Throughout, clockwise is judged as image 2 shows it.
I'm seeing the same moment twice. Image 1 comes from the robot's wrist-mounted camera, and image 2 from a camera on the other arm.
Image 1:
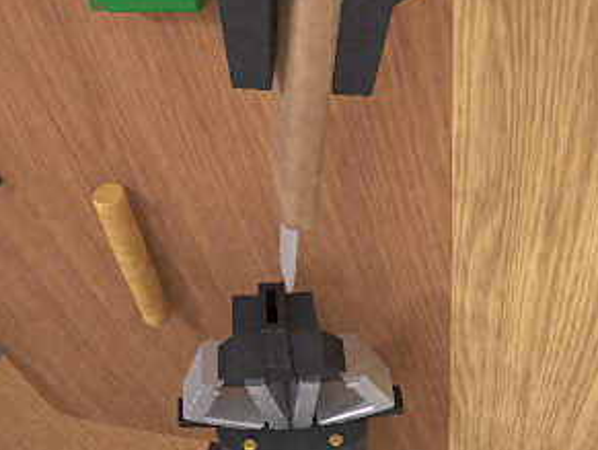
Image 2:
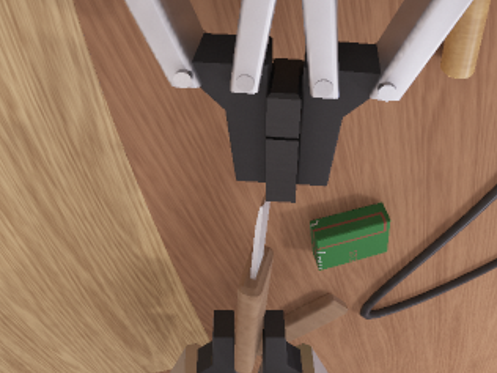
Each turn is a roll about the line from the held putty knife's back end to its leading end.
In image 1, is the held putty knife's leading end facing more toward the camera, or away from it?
Away

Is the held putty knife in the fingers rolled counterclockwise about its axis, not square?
No

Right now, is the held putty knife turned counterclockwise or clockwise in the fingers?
Clockwise

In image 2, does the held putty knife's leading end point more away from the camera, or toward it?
Toward
